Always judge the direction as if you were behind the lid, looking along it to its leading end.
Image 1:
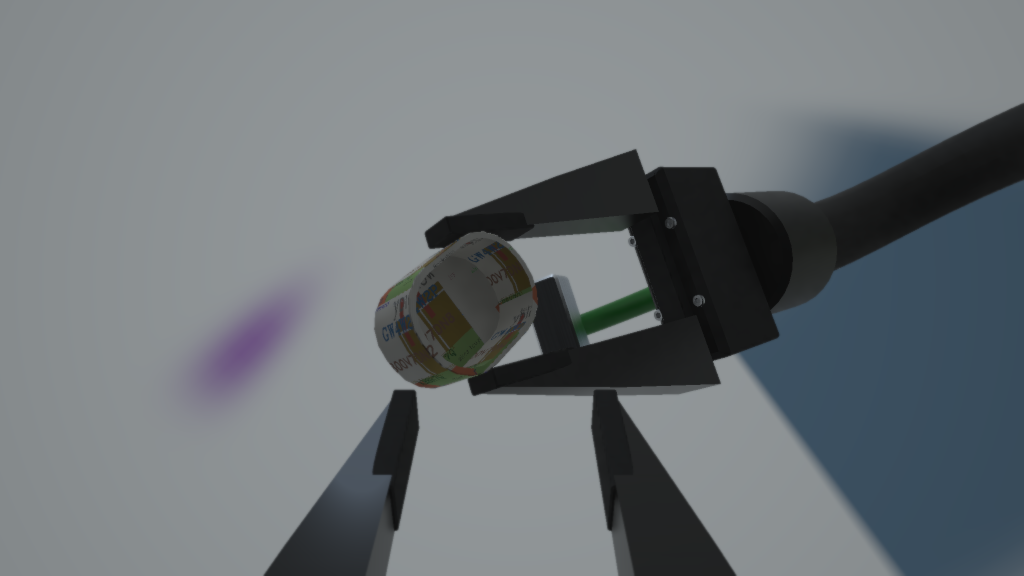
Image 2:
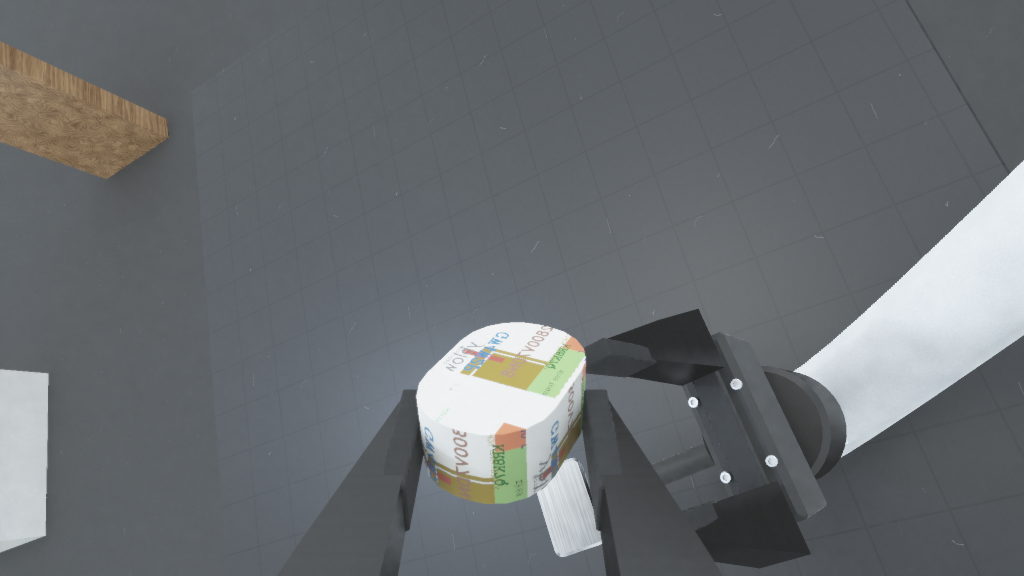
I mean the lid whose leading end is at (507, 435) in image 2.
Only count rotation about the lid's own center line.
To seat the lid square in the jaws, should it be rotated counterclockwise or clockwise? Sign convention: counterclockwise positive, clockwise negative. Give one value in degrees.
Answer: +26.4
